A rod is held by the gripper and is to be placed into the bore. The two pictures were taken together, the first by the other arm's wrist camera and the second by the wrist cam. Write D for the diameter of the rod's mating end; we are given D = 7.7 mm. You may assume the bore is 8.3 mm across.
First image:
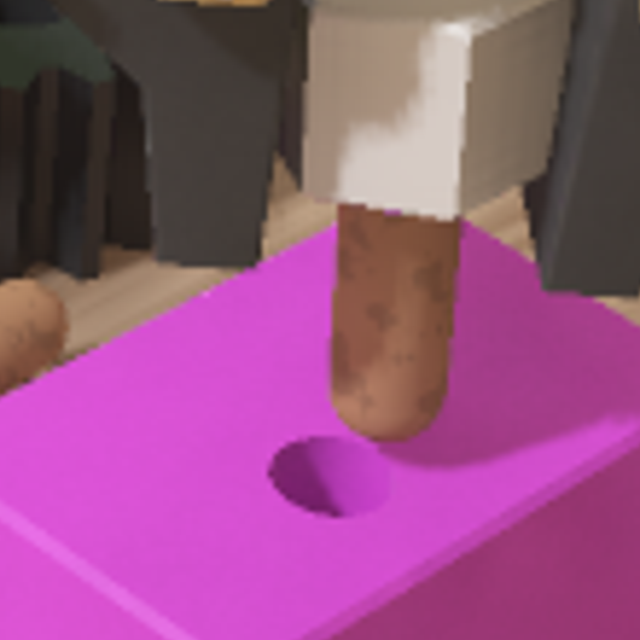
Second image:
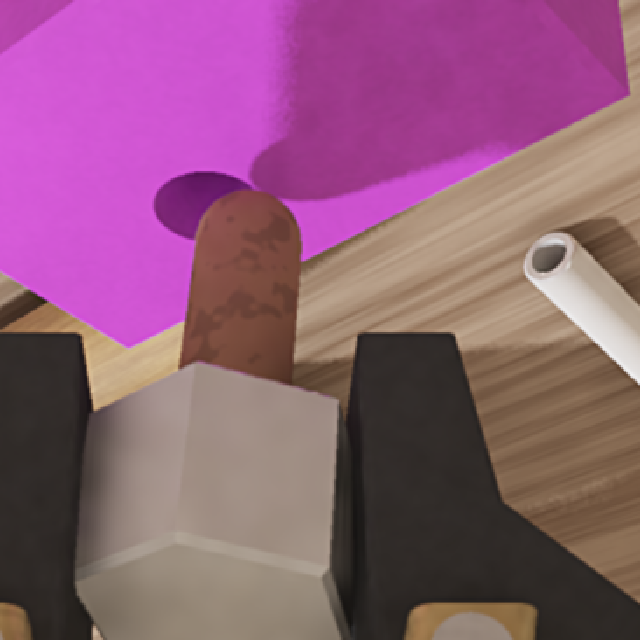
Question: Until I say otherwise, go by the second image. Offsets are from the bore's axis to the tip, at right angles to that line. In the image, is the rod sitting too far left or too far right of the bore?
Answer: Right
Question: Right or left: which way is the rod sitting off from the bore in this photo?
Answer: right
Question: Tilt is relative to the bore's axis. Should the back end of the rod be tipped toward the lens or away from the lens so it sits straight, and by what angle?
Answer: Away from the lens, 3°
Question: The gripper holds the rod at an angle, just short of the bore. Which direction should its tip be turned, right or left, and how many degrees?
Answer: Left, 3 degrees
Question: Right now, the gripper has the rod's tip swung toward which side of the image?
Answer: Right
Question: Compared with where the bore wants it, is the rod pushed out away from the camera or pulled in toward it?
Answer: Pulled in
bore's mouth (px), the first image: [333, 476]
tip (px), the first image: [384, 432]
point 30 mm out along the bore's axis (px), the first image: [387, 73]
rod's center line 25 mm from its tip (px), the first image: [409, 87]
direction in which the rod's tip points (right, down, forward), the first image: [-0.07, 0.76, 0.65]
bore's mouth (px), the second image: [208, 207]
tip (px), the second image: [252, 205]
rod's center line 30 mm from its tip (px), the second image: [215, 563]
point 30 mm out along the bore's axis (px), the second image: [188, 568]
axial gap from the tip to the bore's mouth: 1.7 mm
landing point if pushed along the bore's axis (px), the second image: [253, 186]
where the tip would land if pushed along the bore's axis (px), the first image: [381, 453]
